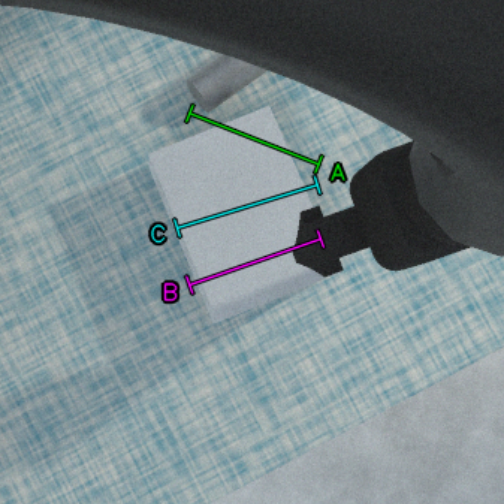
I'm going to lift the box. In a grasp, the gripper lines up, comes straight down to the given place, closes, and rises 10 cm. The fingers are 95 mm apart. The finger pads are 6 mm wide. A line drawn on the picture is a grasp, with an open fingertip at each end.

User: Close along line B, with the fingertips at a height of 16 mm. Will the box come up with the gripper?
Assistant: Yes
